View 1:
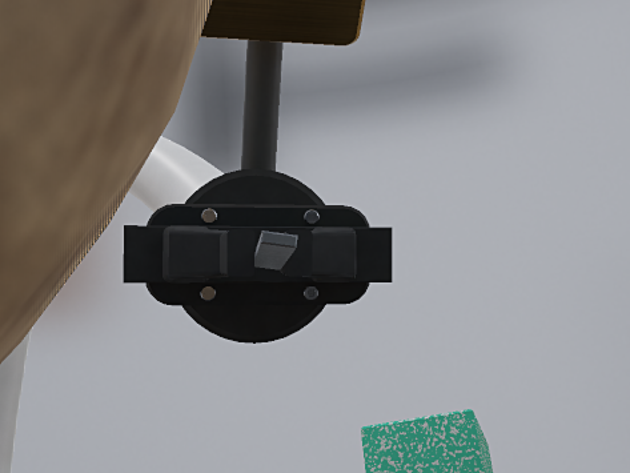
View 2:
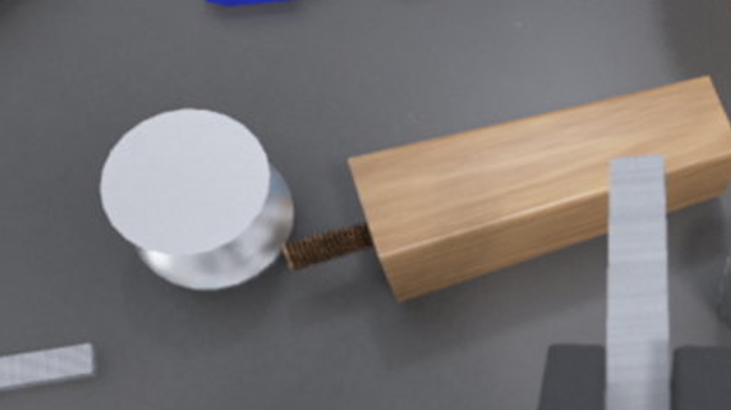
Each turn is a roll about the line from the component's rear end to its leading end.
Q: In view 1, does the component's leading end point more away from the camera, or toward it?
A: toward
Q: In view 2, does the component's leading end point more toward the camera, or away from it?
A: away
